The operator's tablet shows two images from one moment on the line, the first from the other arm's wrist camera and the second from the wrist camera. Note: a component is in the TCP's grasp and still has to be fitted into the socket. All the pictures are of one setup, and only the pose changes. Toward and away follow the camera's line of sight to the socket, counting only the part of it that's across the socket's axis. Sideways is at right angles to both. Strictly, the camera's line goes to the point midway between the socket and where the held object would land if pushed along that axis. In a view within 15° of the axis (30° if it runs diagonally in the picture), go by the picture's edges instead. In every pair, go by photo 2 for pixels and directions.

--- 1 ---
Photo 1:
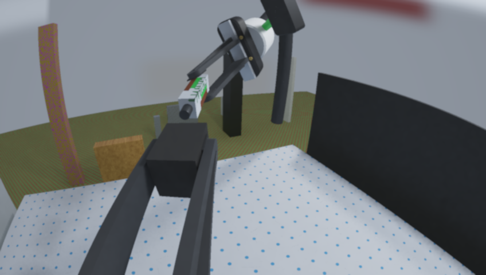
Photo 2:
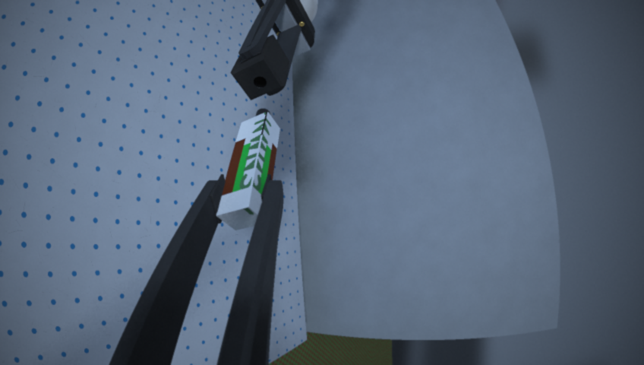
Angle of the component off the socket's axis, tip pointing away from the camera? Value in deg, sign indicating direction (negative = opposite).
1
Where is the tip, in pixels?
(263, 113)
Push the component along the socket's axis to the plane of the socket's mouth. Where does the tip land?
(269, 89)

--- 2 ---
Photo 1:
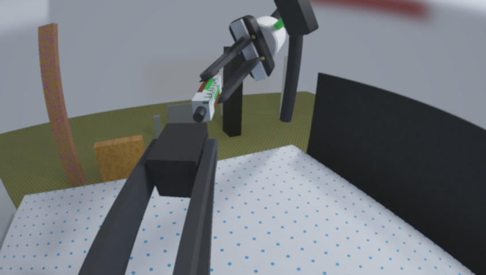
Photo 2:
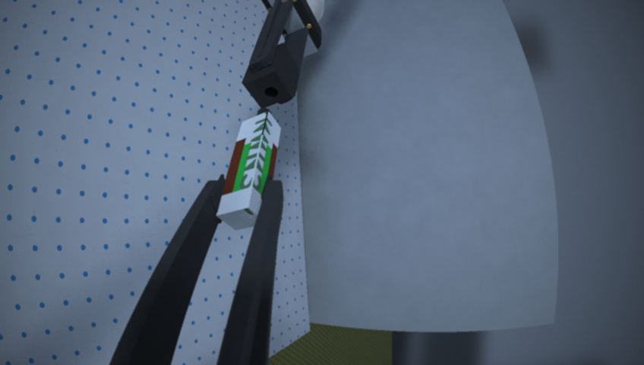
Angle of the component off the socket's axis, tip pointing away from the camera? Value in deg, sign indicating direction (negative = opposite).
3
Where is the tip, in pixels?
(264, 113)
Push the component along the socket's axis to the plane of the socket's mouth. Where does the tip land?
(270, 88)

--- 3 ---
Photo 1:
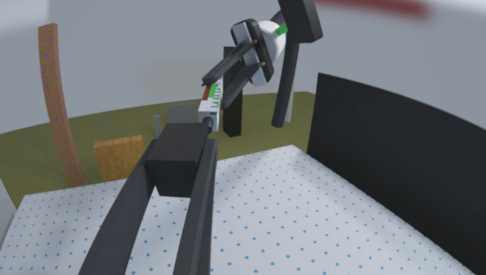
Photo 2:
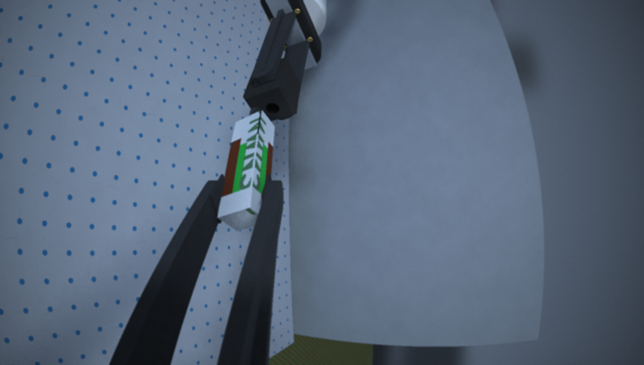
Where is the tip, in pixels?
(257, 112)
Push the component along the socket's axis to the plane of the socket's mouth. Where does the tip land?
(261, 97)

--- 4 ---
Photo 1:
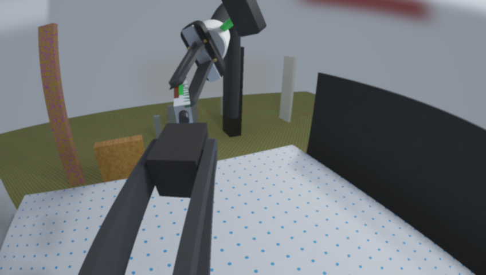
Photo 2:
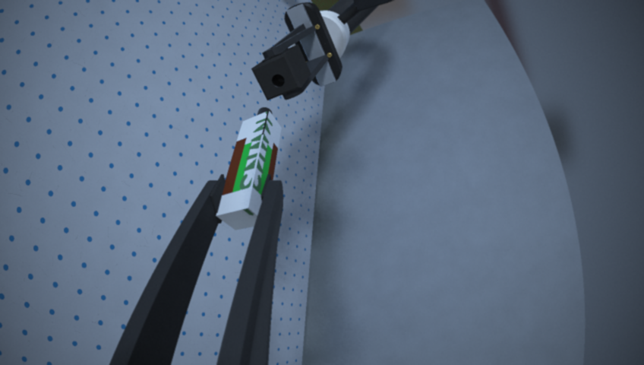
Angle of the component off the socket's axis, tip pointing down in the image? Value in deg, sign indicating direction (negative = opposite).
-15
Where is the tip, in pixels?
(265, 112)
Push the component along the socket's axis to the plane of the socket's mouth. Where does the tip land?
(279, 95)
